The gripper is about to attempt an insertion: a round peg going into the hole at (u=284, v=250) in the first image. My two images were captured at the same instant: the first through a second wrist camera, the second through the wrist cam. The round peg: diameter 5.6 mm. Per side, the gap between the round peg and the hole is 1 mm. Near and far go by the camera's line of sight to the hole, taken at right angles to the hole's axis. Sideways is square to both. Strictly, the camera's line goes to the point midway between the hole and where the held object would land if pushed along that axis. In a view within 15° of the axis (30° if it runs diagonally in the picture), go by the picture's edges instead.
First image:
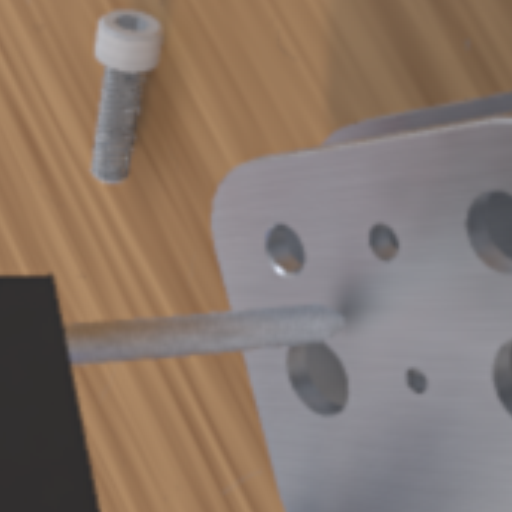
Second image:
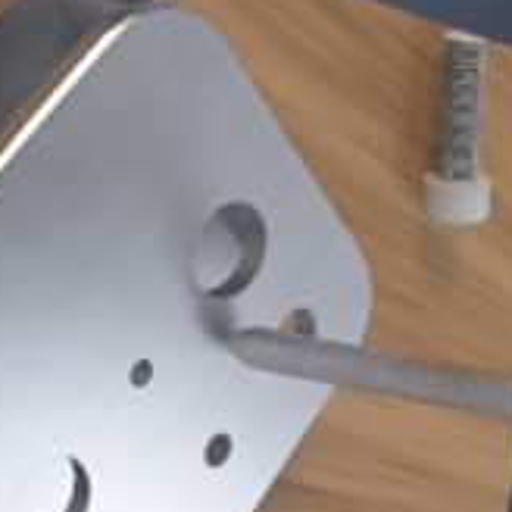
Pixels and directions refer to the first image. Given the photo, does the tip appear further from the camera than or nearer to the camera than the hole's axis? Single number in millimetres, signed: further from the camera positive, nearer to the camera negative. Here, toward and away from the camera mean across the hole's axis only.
-5.2

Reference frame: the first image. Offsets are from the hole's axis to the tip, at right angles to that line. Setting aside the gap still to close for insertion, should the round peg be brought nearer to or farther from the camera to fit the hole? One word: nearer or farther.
farther

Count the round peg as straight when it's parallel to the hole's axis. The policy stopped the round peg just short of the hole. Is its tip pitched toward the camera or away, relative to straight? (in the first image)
Its tip is pitched toward the camera.

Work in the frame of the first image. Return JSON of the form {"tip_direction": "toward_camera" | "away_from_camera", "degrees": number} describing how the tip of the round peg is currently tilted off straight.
{"tip_direction": "toward_camera", "degrees": 13}

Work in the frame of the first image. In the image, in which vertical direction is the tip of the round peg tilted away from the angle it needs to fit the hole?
Down

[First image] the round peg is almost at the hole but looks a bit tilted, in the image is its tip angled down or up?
its tip is angled down.
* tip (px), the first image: (339, 321)
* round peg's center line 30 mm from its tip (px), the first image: (138, 339)
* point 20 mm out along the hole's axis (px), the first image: (180, 294)
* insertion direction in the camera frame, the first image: [0.82, -0.25, 0.51]
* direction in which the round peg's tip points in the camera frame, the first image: [0.97, -0.03, 0.24]
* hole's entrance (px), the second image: (297, 335)
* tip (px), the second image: (230, 342)
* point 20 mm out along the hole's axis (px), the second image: (406, 379)
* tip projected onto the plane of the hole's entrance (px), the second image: (226, 340)
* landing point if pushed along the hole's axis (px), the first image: (342, 319)

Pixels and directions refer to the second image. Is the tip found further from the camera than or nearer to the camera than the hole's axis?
nearer

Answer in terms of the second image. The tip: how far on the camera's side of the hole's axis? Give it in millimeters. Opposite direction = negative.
13.0

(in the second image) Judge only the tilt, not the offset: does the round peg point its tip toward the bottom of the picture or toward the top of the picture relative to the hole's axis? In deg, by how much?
down, 11 deg
